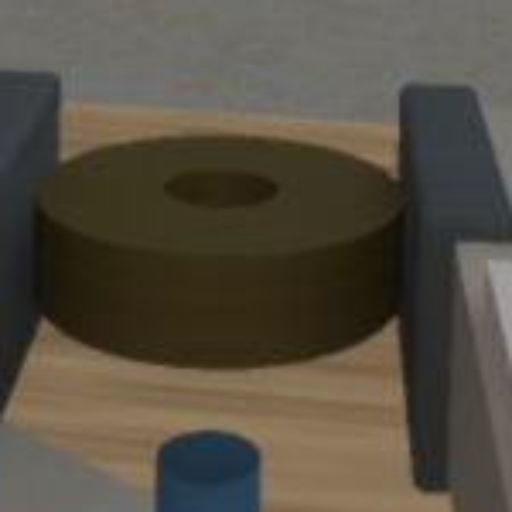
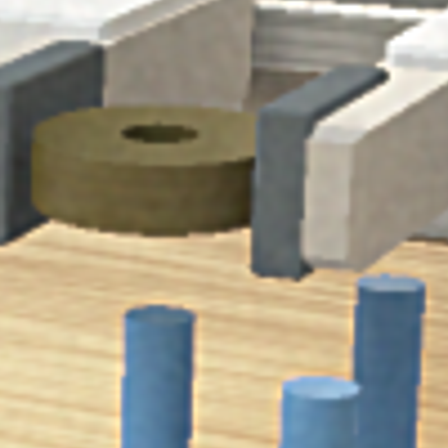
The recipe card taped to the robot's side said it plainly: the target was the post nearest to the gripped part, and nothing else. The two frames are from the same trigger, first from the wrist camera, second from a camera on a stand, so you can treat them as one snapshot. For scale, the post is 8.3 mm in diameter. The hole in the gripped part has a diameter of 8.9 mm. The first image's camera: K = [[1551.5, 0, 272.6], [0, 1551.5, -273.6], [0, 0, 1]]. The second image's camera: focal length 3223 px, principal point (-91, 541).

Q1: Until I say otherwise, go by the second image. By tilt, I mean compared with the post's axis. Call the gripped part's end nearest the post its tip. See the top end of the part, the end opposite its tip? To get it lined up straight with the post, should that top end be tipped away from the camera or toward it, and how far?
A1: Away from the camera, 2 degrees.
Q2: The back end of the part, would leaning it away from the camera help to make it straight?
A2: Yes
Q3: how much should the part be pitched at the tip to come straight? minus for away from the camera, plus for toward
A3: +2°
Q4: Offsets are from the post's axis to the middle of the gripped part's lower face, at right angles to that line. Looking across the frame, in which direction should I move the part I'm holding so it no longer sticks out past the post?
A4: To the right.
